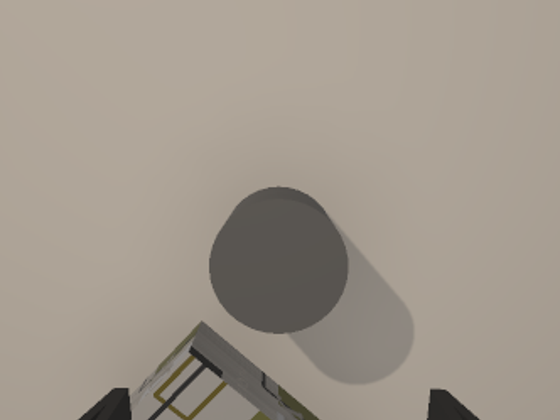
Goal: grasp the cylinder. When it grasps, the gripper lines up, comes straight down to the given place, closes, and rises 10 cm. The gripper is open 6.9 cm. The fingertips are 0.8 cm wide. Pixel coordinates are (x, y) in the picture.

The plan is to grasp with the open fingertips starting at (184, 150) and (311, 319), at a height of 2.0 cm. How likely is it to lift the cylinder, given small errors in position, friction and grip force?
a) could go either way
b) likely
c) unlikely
b
